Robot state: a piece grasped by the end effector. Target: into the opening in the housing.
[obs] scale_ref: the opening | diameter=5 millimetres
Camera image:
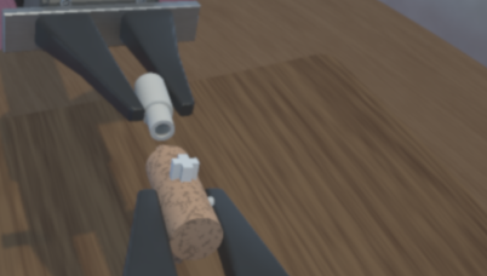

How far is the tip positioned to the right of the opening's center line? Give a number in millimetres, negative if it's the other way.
-1.9
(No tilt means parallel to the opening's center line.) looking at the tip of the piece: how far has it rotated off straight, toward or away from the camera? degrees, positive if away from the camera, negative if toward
+8°
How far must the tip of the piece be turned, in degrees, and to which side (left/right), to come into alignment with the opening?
3 degrees, right
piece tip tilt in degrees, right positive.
-3
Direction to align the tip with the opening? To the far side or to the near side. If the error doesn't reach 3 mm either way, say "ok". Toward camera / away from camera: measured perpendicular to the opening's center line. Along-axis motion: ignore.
ok
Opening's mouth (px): (162, 130)
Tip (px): (162, 151)
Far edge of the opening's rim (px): (164, 136)
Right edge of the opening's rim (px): (169, 128)
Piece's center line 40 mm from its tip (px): (192, 227)
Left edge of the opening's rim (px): (155, 132)
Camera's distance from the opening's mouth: 18.7 cm
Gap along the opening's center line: 9.3 mm
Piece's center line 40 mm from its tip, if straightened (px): (187, 244)
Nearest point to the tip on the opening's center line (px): (167, 147)
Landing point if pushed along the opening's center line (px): (157, 133)
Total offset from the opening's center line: 2.0 mm
